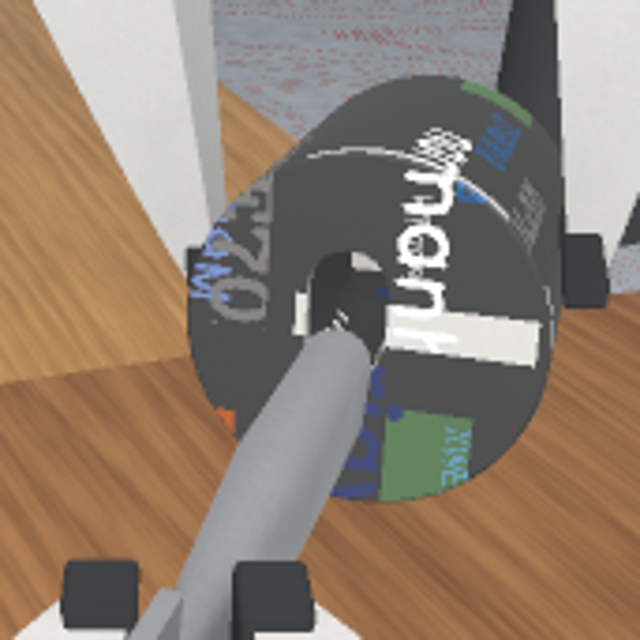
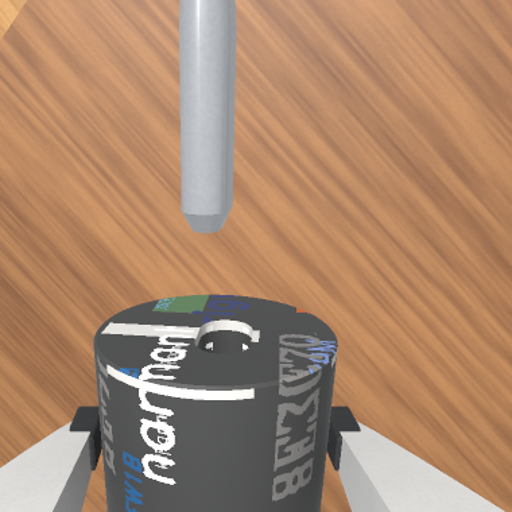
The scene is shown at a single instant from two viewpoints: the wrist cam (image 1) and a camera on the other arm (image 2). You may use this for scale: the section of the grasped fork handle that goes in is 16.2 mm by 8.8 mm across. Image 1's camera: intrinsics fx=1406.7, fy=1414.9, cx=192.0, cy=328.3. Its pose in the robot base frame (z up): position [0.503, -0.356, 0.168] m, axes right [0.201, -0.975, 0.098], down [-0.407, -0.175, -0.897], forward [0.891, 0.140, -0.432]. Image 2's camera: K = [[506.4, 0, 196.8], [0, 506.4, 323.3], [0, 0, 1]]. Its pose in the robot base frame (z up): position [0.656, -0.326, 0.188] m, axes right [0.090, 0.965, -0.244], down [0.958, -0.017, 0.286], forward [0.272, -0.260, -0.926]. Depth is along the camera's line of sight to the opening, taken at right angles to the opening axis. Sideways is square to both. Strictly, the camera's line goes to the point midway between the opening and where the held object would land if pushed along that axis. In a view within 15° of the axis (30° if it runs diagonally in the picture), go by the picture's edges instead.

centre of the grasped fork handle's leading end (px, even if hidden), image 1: (339, 377)
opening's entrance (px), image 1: (346, 315)
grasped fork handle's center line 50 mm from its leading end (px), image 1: (234, 561)
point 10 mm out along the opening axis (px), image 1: (331, 338)
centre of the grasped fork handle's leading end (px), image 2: (207, 228)
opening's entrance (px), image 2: (224, 335)
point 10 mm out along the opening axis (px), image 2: (225, 292)
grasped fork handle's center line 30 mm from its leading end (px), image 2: (208, 63)
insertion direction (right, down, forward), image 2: [0.00, 0.93, 0.36]
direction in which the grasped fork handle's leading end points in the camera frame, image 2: [0.00, 0.93, 0.36]
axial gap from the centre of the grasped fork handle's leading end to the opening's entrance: 23.3 mm
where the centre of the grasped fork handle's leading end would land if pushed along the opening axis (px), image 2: (207, 334)
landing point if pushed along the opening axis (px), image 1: (372, 319)

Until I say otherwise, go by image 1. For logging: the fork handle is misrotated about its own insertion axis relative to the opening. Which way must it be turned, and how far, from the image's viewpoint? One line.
counterclockwise 4 degrees

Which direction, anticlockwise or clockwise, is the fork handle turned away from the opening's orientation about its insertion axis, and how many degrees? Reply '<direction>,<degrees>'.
clockwise,4

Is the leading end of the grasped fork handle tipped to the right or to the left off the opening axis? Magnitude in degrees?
0°

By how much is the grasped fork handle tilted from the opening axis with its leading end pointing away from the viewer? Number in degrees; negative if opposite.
0
